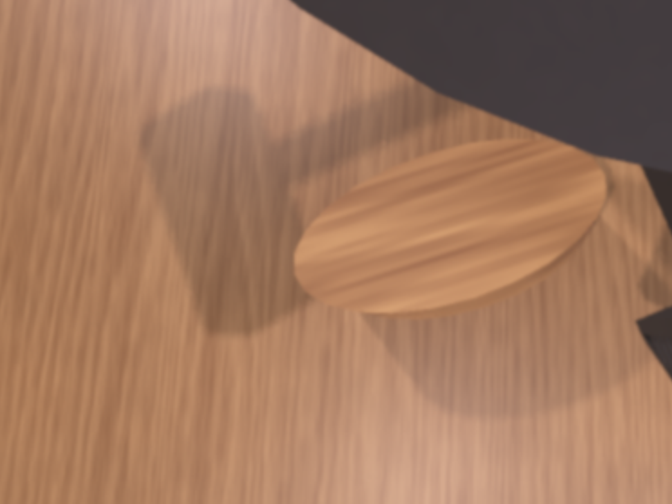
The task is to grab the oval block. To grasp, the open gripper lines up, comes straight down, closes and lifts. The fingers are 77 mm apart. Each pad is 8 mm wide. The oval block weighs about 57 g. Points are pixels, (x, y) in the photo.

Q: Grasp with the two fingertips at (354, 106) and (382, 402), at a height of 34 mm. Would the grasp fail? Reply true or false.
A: false
